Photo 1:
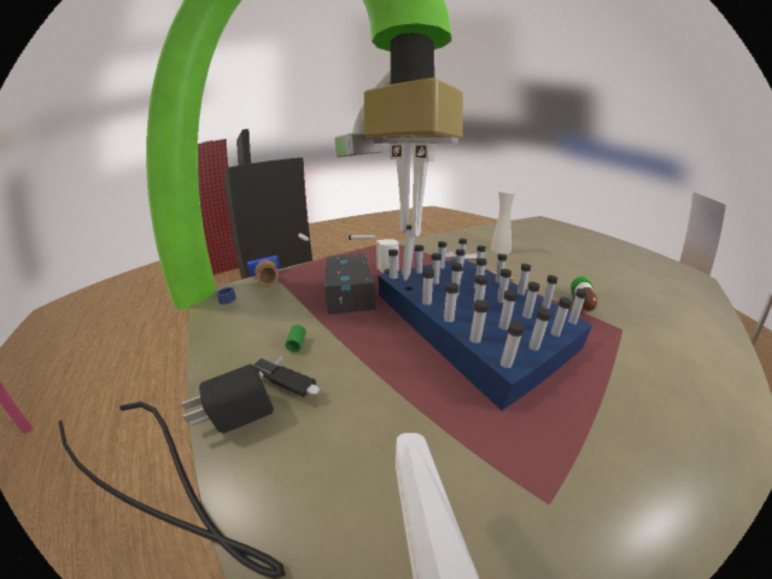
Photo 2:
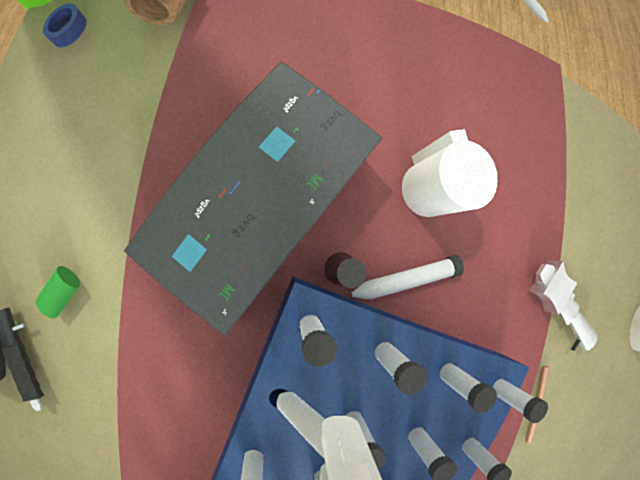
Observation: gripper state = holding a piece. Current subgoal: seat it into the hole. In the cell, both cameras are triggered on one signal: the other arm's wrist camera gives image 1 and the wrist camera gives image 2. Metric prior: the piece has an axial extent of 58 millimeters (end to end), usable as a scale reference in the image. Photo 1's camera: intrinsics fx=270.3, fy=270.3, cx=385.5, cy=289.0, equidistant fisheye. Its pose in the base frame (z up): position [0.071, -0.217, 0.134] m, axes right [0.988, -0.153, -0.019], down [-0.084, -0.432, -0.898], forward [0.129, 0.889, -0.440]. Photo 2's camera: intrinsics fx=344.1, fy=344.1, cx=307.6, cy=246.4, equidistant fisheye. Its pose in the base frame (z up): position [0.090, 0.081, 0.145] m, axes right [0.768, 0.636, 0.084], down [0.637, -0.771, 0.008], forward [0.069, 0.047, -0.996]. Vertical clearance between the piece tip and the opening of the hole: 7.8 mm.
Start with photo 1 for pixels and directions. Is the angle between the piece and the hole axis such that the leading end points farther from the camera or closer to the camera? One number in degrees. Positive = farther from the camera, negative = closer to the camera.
-17

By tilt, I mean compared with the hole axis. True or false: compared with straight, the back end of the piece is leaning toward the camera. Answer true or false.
false

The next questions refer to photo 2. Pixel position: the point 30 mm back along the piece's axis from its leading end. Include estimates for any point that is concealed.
(310, 424)

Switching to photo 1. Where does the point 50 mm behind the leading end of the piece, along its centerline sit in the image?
(410, 232)

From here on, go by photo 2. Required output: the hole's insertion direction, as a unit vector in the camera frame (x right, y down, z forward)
[-0.08, -0.01, 1.00]

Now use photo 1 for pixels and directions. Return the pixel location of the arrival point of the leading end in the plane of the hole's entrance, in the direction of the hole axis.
(405, 287)

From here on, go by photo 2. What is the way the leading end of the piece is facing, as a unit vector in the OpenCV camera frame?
[-0.38, 0.09, 0.92]

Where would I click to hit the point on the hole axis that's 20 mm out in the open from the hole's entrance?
(280, 421)

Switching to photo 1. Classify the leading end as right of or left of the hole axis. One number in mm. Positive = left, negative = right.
3.5

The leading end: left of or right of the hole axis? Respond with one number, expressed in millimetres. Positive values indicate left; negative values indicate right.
3.5

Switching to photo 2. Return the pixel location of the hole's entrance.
(280, 398)

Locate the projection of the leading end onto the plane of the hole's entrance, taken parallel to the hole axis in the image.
(281, 388)

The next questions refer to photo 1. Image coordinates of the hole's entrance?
(408, 288)

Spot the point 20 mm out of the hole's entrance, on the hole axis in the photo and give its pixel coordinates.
(408, 270)

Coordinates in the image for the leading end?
(405, 280)

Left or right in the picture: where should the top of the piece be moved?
Left

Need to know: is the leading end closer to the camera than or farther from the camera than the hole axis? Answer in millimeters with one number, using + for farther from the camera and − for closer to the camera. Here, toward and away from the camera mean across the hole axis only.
3.4

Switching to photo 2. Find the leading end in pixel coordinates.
(281, 396)
